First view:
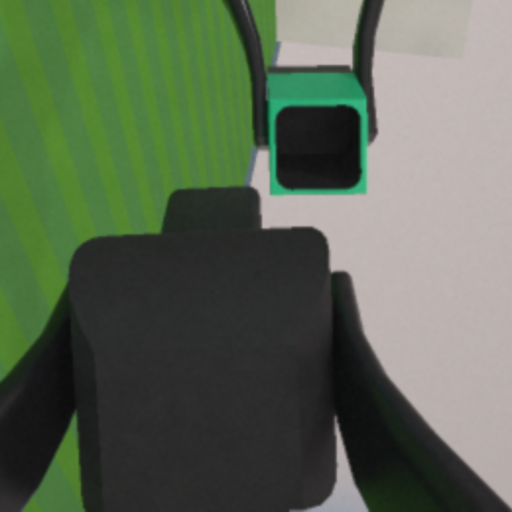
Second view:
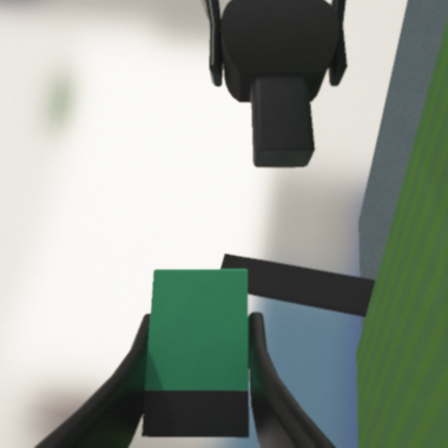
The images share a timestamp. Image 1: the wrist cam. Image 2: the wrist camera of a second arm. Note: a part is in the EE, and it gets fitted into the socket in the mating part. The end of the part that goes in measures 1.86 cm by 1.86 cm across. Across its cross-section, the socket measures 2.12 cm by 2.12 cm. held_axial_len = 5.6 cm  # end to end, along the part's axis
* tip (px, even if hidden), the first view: (215, 230)
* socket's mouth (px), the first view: (318, 147)
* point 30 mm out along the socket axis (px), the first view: (330, 198)
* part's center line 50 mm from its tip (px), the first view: (202, 402)
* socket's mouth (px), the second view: (204, 271)
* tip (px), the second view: (282, 159)
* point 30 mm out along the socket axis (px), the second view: (207, 166)
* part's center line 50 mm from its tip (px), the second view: (274, 27)
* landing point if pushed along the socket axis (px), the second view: (287, 272)
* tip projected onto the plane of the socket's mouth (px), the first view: (223, 168)
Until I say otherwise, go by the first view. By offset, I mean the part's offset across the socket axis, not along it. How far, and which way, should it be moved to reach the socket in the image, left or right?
23.7 mm right
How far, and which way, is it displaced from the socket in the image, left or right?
23.7 mm left
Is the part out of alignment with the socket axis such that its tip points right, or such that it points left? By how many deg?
left, 1 degree
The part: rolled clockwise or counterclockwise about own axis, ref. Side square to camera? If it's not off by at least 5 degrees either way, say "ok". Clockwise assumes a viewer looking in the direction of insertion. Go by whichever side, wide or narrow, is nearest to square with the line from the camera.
counterclockwise
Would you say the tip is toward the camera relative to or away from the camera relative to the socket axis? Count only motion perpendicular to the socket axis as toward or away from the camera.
away
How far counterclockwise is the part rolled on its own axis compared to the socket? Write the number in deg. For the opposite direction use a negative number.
2
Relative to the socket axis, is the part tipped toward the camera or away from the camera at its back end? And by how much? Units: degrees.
away, 1 degree
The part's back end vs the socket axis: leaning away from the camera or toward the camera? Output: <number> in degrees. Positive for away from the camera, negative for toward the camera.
1
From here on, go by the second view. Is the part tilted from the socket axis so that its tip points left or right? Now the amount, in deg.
right, 1 degree
